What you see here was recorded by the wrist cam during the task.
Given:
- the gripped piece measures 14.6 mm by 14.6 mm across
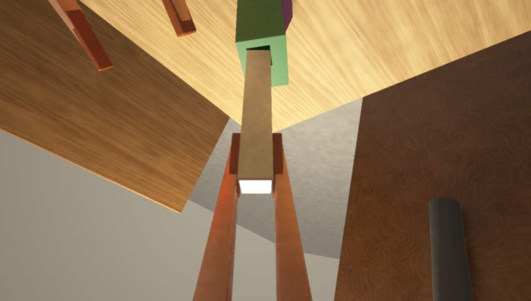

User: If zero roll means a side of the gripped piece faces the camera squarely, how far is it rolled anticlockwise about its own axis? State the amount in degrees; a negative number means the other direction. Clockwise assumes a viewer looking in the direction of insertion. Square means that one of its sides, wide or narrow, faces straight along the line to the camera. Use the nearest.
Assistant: 3
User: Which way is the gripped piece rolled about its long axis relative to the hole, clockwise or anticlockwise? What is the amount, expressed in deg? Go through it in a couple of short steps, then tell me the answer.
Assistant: Across its tip, its midline runs from (249, 59) to (269, 59)
Matched to the hole, that would run from (249, 61) to (269, 58)
So it's rolled about 8° clockwise
Final answer: clockwise, 8 degrees
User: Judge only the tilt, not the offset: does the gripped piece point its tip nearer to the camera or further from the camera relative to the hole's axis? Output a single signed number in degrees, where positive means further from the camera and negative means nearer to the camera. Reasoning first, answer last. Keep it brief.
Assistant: If it were straight, the gripped piece would be seen about 35° from end-on
It's seen about 35° from end-on
Its tail end leans 35 - 35 = 0°
Final answer: 0
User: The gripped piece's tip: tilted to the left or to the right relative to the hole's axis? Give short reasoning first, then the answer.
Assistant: Tip at (259, 59)
50 mm back along its center line: (257, 119)
If it were straight, that would be at (261, 118)
The difference has a component of 4.4 px to the left
At about 1.91 px/mm, that's 4.4 / 1.91 = 2.3 mm
Its tail end leans asin(2.3 / 50) = 3° that way, so its tip points to the right
Final answer: right
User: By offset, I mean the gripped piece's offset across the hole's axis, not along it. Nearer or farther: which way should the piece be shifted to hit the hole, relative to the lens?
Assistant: Farther
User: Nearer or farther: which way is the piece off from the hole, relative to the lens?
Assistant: Nearer
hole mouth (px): (259, 57)
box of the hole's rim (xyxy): [246, 44, 272, 68]
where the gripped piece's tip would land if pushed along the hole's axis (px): (258, 44)
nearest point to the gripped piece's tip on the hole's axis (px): (260, 72)
